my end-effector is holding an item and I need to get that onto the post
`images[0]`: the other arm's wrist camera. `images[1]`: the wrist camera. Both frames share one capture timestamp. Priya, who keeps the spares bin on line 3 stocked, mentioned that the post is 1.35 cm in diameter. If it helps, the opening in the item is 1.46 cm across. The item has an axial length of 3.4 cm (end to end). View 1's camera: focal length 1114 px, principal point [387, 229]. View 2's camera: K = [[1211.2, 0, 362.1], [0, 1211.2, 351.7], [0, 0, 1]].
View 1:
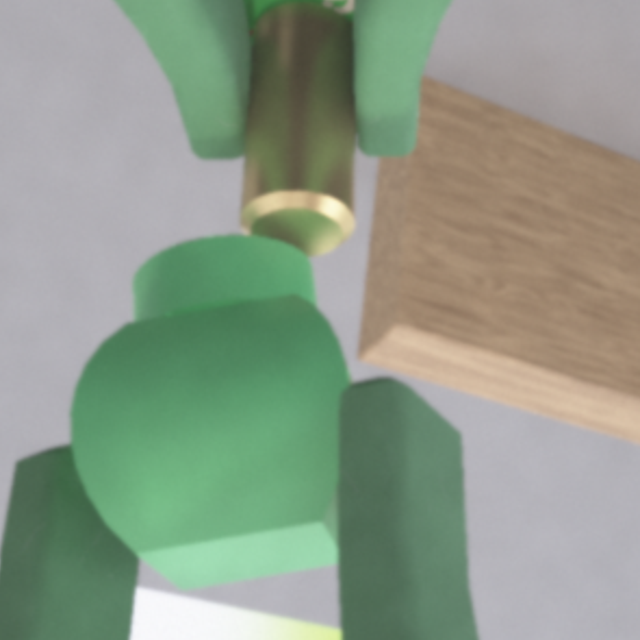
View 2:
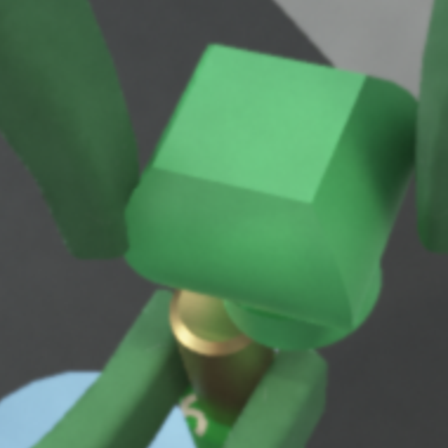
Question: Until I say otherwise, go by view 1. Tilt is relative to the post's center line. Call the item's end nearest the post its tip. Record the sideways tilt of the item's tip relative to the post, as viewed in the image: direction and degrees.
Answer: Left, 8.2°
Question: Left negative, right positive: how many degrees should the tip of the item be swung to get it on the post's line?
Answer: 8.2°
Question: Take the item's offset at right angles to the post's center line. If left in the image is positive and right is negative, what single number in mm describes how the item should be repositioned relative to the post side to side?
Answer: -8.2 mm
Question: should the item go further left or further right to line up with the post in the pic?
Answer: further right
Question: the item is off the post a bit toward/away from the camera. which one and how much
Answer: away, 8.3 mm
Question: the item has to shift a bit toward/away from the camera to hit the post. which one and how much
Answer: toward, 8.3 mm
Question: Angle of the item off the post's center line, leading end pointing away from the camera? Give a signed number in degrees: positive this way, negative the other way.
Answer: -2.3
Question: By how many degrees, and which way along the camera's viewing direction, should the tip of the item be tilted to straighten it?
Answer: 2.3° away from the camera
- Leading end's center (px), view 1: [223, 278]
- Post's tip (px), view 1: [296, 233]
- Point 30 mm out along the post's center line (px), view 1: [286, 482]
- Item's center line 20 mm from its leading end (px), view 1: [237, 436]
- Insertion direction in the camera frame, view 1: [-0.01, -0.84, 0.54]
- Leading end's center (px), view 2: [301, 281]
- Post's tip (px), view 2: [217, 305]
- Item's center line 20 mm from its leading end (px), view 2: [279, 193]
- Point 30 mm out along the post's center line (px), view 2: [190, 192]
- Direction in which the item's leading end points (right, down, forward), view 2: [0.09, 0.48, 0.87]
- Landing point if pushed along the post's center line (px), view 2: [302, 287]
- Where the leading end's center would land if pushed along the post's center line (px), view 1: [224, 266]
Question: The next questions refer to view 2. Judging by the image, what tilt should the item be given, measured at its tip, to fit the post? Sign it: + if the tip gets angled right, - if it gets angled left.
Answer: -4.6°
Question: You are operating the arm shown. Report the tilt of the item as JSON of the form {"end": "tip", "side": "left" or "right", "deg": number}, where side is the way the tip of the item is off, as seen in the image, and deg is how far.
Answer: {"end": "tip", "side": "right", "deg": 4.6}
